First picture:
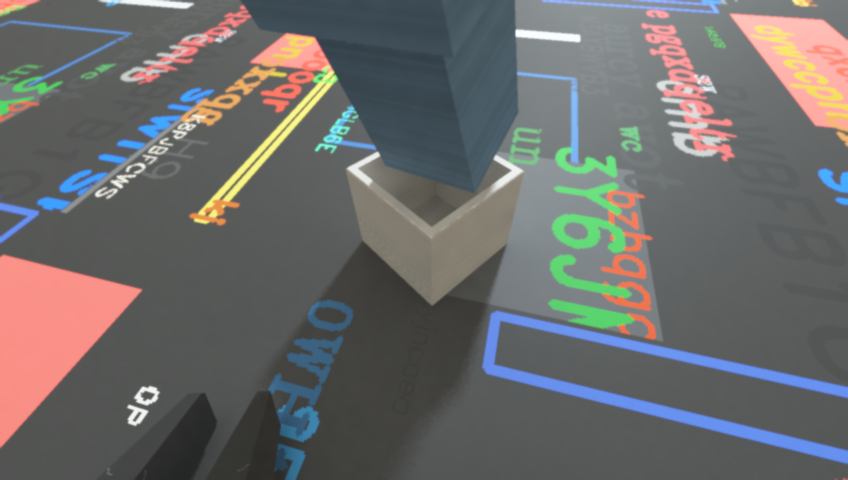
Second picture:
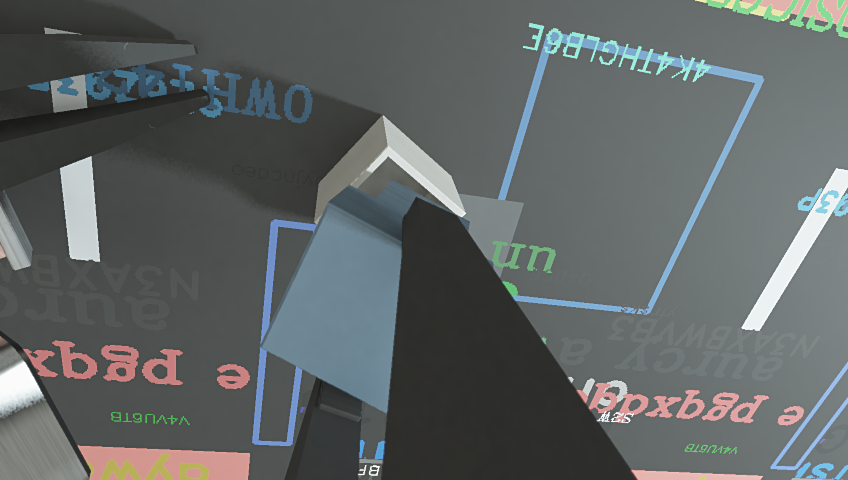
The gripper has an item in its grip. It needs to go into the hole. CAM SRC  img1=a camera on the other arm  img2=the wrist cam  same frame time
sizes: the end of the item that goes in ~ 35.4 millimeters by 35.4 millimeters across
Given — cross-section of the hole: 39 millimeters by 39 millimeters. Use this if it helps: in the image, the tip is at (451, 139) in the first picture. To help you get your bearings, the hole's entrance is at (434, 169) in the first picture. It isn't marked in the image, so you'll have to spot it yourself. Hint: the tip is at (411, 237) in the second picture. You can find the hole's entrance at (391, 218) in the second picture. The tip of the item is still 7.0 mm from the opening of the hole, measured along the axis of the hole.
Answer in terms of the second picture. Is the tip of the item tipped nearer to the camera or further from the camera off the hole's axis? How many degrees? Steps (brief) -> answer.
Tip at (411, 237)
50 mm back along its center line: (389, 281)
If it were straight, that would be at (425, 310)
The difference has a component of 29.5 px nearer to the camera
At about 2.45 px/mm, that's 29.5 / 2.45 = 12.0 mm
Its rear end leans asin(12.0 / 50) = 14° that way, so its tip points further from the camera
So: Further, 14°

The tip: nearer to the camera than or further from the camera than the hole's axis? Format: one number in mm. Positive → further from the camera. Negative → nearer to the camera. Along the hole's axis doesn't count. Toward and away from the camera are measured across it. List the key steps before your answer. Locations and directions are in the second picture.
The second picture: tip at (411, 237), hole at (391, 218)
The first picture: tip at (451, 139), hole at (434, 169)
Let g be the gap along the axis, d the offset away from the second picture's camera, and s the offset to the right in the second picture
s ≈ 7.1 mm
In the second picture it looks 8.9 mm out along the axis: 0.46 g + 0.89 d - 0.03 s = 8.9
In the first picture it looks 10.3 mm out along the axis: 0.78 g + 0.05 d + 0.63 s = 10.3
Solving: g = 7.0 mm, d = 6.6 mm
So: 6.6

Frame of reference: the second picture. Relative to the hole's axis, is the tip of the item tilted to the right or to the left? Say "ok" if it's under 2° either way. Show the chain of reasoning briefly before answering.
Tip at (411, 237)
50 mm back along its center line: (389, 281)
If it were straight, that would be at (425, 310)
The difference has a component of 30.7 px to the left
At about 3.01 px/mm, that's 30.7 / 3.01 = 10.2 mm
Its rear end leans asin(10.2 / 50) = 12° that way, so its tip points to the right
So: Right

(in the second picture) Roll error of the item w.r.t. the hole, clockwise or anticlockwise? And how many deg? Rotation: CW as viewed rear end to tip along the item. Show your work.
Across its tip, its midline runs from (373, 216) to (449, 257)
Matched to the hole, that would run from (380, 207) to (441, 266)
So it's rolled about 17° anticlockwise
So: Anticlockwise, 17°

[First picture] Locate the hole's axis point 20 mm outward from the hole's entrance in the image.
(434, 118)

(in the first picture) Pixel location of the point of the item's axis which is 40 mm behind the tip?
(422, 34)

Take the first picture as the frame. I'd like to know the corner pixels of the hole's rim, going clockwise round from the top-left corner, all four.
(357, 168), (436, 125), (512, 170), (431, 227)

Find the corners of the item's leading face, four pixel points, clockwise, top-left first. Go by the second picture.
(392, 179), (469, 221), (429, 291), (355, 252)

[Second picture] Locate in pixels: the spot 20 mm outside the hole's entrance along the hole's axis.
(394, 242)

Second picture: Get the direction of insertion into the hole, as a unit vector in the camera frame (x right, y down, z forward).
[-0.11, -0.49, 0.86]

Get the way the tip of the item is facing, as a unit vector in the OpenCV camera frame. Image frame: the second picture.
[0.12, -0.30, 0.95]

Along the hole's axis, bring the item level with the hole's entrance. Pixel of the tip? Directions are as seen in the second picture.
(410, 229)

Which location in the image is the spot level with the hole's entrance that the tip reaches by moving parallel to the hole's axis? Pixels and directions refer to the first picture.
(450, 155)
